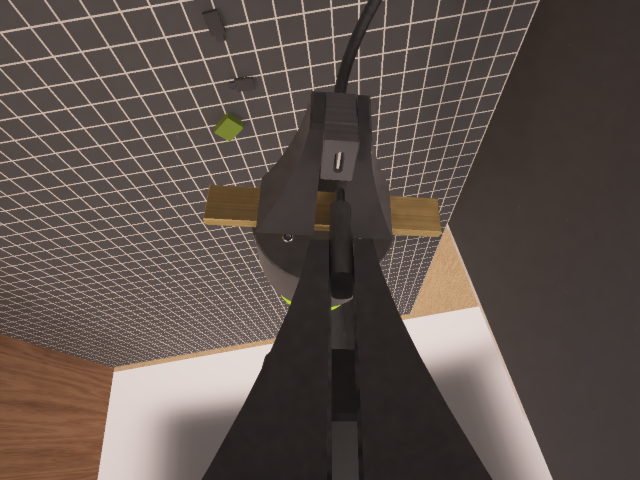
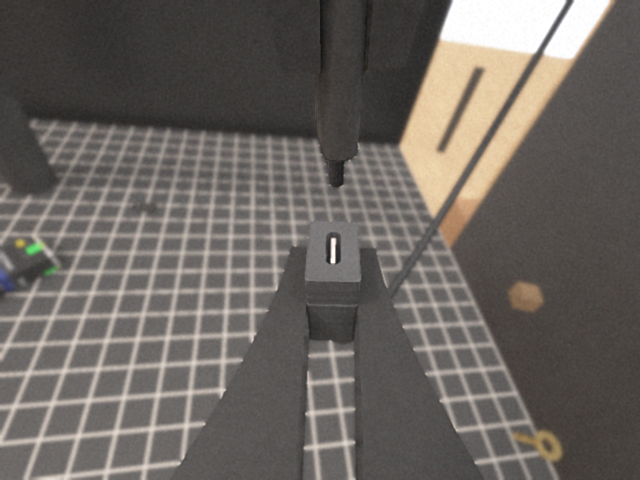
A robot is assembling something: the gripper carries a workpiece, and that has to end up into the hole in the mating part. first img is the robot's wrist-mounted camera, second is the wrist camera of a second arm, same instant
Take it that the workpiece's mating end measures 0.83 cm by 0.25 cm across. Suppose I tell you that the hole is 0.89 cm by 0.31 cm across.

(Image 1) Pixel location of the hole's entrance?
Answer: (338, 162)
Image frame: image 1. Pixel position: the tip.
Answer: (340, 197)
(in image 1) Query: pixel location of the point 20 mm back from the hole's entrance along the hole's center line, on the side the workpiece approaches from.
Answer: (339, 214)
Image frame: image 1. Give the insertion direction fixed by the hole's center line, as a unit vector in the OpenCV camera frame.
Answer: [0.01, -0.84, 0.54]
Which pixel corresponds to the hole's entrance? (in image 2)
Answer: (333, 247)
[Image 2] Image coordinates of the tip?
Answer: (334, 173)
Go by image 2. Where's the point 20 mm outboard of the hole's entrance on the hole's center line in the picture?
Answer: (334, 161)
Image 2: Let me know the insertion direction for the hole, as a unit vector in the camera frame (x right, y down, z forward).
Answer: [0.01, 0.68, 0.73]
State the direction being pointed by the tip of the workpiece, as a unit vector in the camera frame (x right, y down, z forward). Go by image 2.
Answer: [0.01, 0.68, 0.73]
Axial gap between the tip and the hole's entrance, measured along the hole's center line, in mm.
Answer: 16.0 mm
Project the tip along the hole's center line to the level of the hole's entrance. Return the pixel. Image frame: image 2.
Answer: (333, 238)
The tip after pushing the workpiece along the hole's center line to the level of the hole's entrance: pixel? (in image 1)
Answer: (339, 156)
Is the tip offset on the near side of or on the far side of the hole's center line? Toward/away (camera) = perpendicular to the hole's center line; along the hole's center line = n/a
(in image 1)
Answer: Near side
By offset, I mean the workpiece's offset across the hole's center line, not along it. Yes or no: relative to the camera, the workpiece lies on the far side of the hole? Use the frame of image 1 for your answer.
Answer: No
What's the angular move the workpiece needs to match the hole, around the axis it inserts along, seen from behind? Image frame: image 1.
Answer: 7 degrees clockwise
